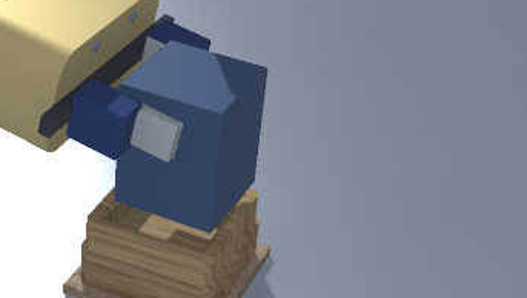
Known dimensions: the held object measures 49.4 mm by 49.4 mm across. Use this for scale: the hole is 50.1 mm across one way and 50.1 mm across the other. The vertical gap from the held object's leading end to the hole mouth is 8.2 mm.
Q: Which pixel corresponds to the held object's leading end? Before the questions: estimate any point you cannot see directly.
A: (185, 191)

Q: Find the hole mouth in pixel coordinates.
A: (174, 205)

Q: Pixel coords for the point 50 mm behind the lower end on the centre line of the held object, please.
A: (192, 99)

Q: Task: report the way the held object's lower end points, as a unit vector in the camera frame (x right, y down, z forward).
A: [-0.04, 0.82, 0.57]

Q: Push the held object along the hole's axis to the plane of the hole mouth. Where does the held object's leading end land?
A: (184, 206)

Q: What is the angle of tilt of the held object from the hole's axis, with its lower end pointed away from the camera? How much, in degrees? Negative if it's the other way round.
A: 0.1

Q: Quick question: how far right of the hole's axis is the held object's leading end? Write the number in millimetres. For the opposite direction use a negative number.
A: 5

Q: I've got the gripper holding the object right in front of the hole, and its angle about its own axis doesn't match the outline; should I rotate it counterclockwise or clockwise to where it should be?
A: Rotate it 2.6° counterclockwise.

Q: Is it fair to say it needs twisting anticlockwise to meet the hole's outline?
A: Yes

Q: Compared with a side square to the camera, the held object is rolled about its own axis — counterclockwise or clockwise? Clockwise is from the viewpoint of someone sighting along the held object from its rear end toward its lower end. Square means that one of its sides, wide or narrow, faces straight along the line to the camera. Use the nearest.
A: Clockwise
